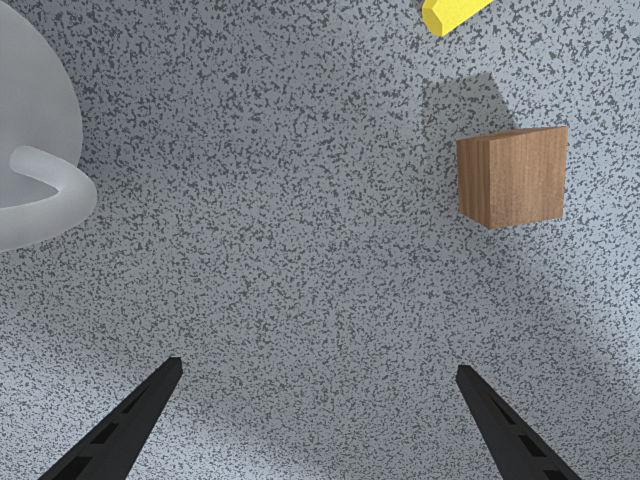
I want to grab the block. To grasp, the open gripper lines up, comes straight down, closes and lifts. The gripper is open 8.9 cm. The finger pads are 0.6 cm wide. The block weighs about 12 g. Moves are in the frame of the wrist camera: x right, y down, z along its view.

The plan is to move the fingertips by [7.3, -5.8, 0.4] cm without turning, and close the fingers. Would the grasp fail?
Yes.

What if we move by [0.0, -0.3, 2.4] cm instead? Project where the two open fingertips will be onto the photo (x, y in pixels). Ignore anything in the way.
[209, 333] and [429, 339]

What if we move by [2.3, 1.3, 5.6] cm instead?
[277, 345] and [452, 350]

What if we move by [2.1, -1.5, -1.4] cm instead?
[233, 331] and [554, 340]

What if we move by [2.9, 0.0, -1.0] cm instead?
[266, 378] and [571, 387]

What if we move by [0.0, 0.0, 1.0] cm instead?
[195, 353] and [443, 360]

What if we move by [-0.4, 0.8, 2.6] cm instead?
[201, 358] and [419, 364]

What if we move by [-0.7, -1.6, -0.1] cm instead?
[159, 316] and [437, 324]
